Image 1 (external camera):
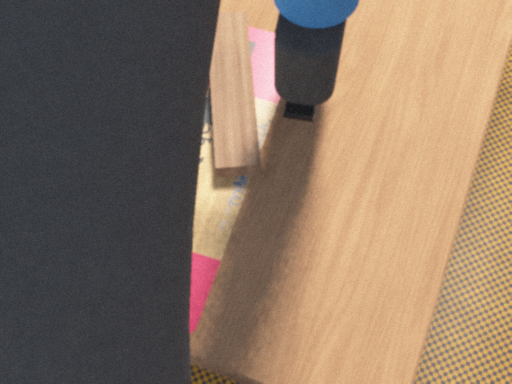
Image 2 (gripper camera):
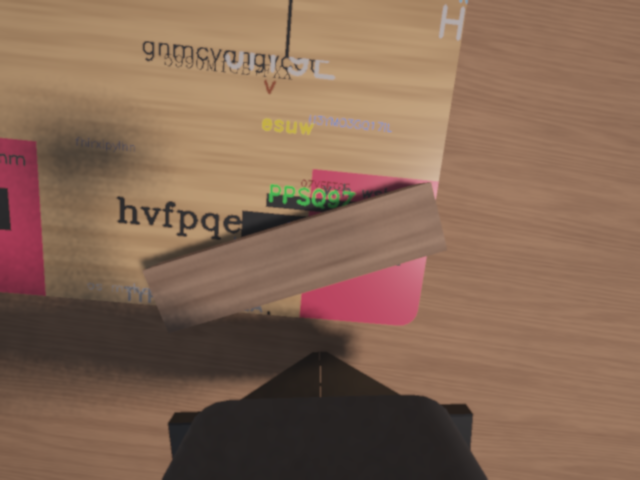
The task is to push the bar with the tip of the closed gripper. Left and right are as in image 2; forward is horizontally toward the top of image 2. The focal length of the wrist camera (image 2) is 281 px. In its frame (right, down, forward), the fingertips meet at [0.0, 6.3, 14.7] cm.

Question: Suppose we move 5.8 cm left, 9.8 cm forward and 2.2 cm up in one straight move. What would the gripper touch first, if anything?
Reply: The bar

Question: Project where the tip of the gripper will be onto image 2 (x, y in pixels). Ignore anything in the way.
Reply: [171, 161]

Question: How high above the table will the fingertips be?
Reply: 2.8 cm

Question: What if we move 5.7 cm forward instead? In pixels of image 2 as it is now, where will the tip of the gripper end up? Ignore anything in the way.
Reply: [319, 254]

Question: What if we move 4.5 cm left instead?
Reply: [234, 360]

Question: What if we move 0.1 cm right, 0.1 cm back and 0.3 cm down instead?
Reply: [322, 358]

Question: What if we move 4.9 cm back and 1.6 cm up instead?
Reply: [320, 468]
